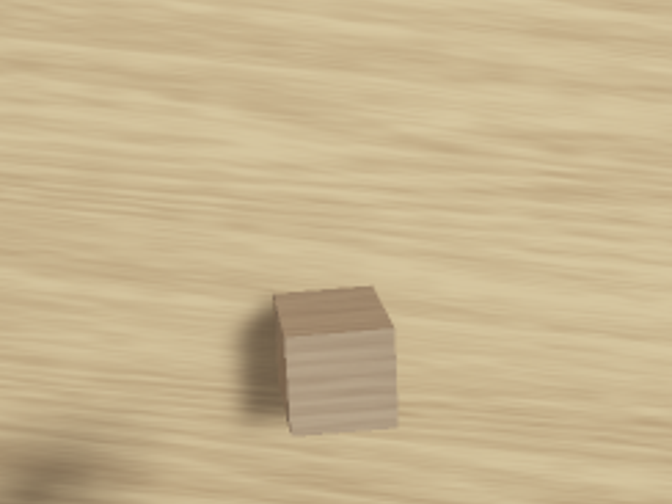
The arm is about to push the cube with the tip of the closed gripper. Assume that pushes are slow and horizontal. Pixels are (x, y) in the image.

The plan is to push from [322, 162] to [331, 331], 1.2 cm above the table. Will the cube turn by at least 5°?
No.
